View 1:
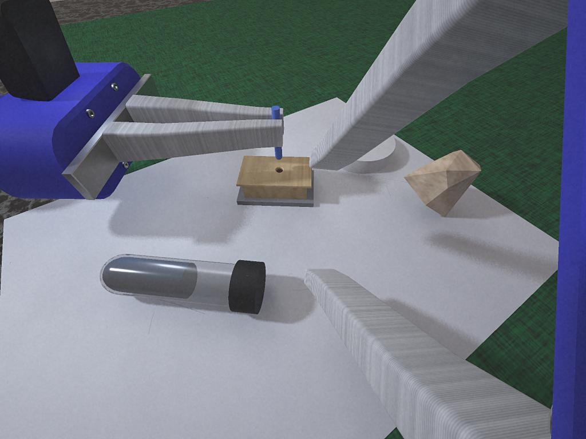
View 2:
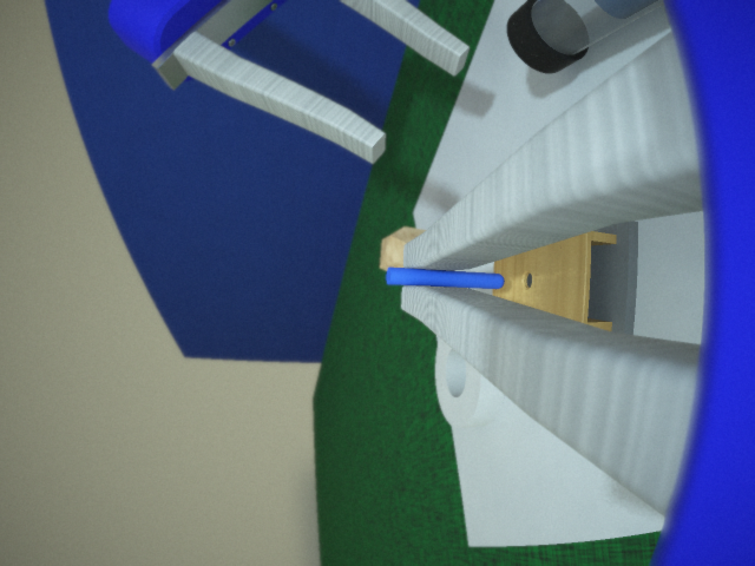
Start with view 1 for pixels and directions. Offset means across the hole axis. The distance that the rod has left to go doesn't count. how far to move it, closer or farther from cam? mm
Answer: closer, 1.0 mm
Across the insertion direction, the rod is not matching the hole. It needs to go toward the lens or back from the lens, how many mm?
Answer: Toward the lens, 1.0 mm.
